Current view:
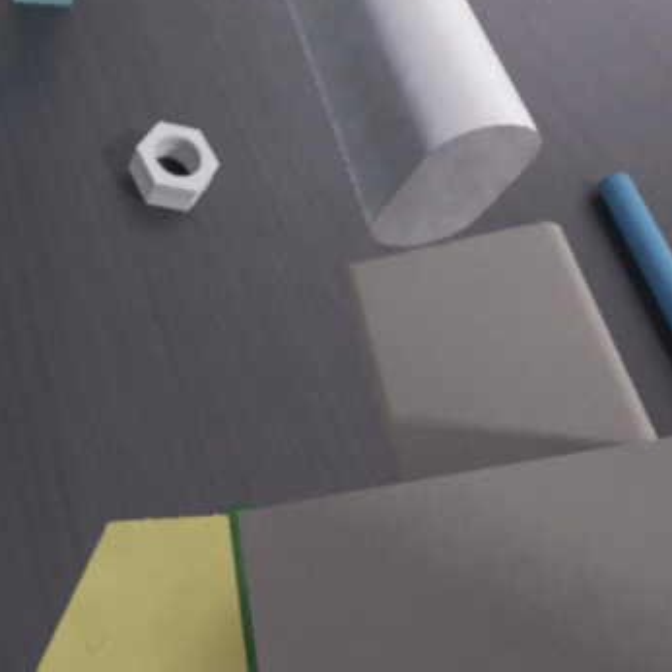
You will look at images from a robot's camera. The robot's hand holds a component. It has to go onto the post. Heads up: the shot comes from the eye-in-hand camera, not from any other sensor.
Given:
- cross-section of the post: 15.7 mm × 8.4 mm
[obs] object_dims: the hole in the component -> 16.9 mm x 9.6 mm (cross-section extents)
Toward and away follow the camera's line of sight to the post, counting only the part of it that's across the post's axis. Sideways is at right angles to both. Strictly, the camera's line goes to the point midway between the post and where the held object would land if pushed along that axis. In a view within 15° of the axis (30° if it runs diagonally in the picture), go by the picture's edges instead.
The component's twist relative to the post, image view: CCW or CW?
CCW

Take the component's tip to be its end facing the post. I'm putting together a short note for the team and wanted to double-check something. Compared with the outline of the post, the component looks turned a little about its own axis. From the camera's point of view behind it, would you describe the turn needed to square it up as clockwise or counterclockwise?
Clockwise

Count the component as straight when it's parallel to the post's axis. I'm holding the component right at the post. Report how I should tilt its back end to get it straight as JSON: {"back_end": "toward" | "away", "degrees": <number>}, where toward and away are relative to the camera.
{"back_end": "away", "degrees": 3}

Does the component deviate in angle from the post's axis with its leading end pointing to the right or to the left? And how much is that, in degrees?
right, 3°

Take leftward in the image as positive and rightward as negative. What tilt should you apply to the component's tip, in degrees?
3°

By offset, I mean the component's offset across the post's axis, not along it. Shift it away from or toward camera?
Toward

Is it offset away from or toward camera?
Away

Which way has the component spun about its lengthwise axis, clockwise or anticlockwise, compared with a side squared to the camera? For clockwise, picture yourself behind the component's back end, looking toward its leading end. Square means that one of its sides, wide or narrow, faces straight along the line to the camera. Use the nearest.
clockwise
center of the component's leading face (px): (457, 310)
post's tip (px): (452, 190)
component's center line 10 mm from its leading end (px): (513, 473)
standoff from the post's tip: 0.007 m
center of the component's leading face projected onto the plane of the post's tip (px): (421, 222)
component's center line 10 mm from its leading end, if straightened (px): (523, 472)
